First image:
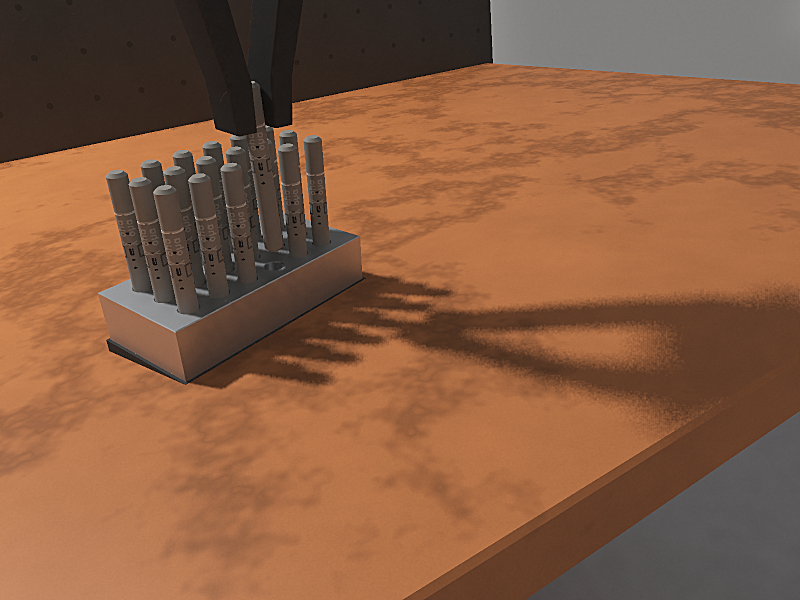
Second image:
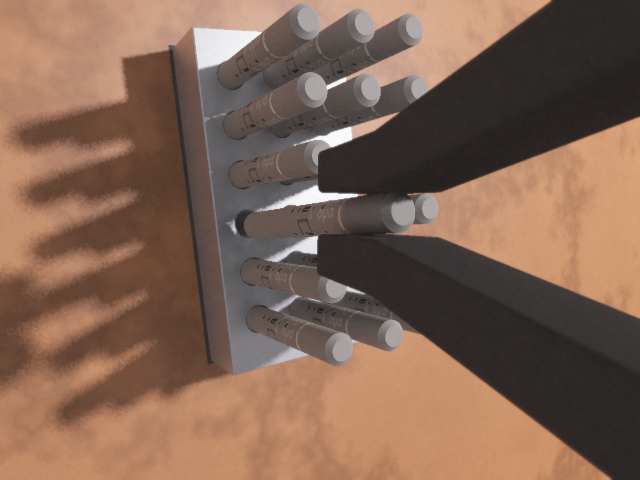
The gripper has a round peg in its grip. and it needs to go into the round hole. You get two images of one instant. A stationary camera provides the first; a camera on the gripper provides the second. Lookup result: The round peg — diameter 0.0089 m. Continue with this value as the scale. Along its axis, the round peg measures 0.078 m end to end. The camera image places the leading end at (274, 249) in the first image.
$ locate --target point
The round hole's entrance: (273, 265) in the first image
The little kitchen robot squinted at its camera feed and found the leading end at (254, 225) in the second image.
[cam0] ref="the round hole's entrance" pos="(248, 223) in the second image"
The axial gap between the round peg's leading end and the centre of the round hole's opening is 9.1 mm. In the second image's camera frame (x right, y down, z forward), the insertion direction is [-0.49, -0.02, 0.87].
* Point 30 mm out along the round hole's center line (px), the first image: (266, 208)
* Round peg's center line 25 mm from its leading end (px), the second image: (288, 222)
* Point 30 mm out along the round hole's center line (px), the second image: (285, 222)
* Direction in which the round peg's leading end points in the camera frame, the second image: [-0.49, 0.01, 0.87]
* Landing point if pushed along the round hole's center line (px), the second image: (244, 225)
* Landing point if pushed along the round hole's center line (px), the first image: (276, 266)
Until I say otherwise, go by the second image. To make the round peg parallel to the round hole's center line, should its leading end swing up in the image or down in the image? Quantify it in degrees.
2° up
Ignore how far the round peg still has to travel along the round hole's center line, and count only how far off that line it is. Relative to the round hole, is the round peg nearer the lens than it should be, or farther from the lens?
Nearer
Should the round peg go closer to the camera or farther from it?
Farther
